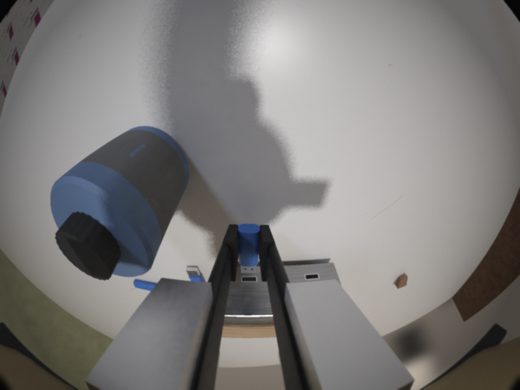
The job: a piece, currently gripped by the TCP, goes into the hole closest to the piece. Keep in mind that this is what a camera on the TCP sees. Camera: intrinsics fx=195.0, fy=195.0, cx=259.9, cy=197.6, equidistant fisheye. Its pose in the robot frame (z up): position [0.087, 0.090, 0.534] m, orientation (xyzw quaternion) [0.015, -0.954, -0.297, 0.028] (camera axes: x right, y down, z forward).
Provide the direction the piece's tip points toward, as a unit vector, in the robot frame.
[0.00, 1.00, 0.00]
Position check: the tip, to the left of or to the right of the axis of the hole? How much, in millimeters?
Left, 0.5 mm
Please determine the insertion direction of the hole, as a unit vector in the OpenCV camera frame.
[-0.05, 0.82, 0.57]
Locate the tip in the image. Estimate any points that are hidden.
x=248, y=270
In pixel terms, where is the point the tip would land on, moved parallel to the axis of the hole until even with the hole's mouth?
x=248, y=283
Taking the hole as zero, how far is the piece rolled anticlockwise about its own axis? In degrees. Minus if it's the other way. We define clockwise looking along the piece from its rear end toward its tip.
0
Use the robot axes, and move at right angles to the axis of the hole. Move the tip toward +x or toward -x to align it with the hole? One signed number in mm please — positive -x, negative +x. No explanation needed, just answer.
0.5
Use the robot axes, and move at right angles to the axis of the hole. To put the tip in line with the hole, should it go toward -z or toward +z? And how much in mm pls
-z, 4.7 mm
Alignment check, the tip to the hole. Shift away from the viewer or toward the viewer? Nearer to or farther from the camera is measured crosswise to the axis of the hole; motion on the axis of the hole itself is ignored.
Away
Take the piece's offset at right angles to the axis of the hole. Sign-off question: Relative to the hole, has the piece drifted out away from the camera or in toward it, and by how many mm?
In toward the camera, 4.7 mm
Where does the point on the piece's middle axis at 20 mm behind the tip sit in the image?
x=248, y=255
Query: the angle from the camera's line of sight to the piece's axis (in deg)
34°
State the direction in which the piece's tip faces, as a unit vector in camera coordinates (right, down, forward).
[-0.05, 0.82, 0.57]
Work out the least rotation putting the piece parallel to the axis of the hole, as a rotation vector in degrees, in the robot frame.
[0, 0, 0]
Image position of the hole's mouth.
x=249, y=279
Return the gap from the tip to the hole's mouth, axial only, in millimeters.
20.4 mm
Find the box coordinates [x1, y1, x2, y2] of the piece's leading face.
[241, 268, 256, 273]
